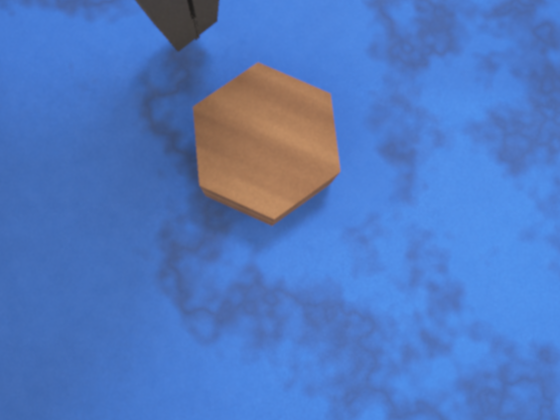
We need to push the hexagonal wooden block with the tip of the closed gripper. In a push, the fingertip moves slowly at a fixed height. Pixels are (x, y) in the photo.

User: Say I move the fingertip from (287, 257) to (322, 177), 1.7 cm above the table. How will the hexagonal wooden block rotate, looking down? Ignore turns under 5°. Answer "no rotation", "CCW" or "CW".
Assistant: CCW
